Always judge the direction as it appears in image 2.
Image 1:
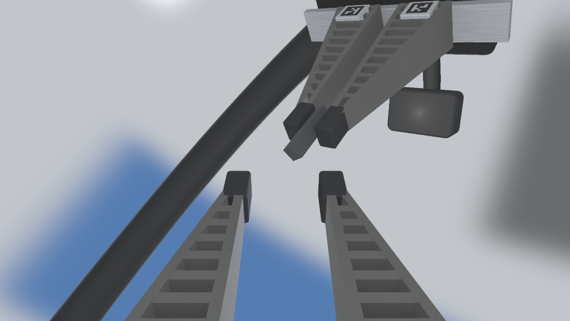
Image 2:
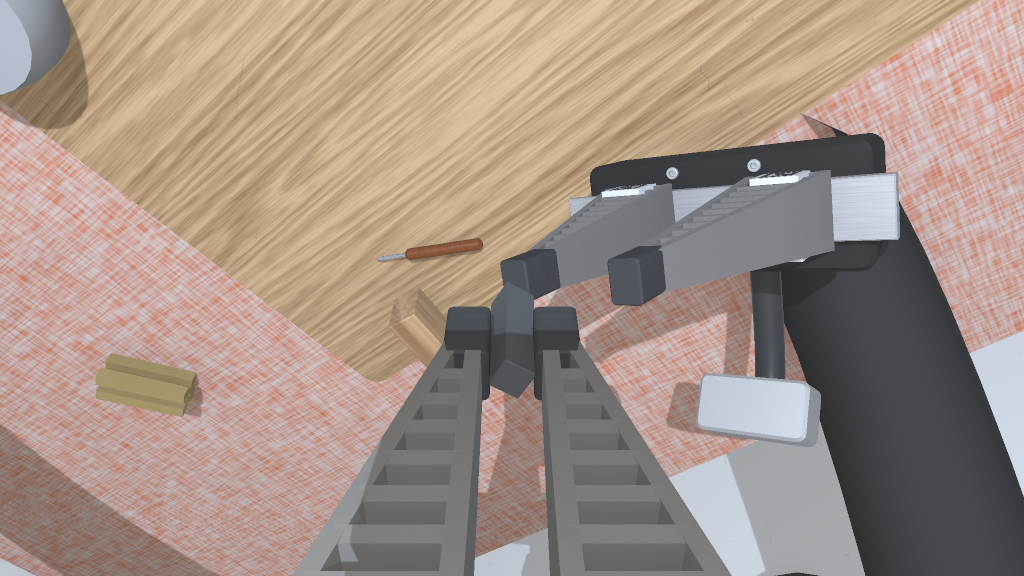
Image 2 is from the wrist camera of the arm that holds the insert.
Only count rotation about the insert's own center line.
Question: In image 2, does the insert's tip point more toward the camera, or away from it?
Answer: away

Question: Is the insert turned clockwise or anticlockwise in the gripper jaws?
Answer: clockwise
